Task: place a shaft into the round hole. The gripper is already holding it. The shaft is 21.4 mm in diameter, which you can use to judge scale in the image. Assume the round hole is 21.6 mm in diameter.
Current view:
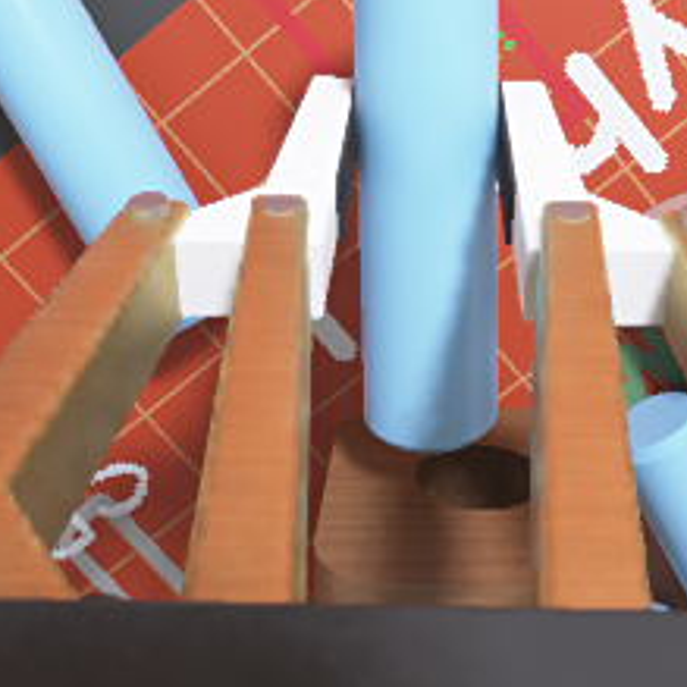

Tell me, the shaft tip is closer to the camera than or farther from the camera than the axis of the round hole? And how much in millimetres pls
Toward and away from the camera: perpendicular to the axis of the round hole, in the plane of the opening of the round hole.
3.7 mm closer

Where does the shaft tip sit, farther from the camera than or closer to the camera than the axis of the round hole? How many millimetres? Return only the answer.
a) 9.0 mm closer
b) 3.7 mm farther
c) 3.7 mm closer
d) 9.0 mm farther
c

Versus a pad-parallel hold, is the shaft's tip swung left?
No

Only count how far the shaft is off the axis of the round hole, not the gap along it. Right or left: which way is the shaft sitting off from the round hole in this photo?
left

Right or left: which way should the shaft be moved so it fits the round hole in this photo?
right

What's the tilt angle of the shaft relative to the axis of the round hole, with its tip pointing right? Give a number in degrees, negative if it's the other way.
1.8

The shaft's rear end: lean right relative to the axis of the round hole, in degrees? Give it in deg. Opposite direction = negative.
-1.8

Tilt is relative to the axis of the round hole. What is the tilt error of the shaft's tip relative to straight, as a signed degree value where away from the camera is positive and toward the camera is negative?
+3.1°

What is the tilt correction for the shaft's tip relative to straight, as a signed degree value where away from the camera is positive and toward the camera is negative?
-3.1°
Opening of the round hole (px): [479, 475]
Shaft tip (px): [430, 424]
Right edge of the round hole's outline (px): [544, 477]
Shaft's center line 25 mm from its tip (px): [428, 279]
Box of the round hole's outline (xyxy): [415, 444, 544, 510]
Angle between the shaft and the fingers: 101.7°
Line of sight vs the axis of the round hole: 61.4°
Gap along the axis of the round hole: 10.6 mm
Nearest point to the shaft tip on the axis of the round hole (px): [481, 416]
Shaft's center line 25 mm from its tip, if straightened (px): [434, 276]
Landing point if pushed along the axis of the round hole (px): [429, 484]
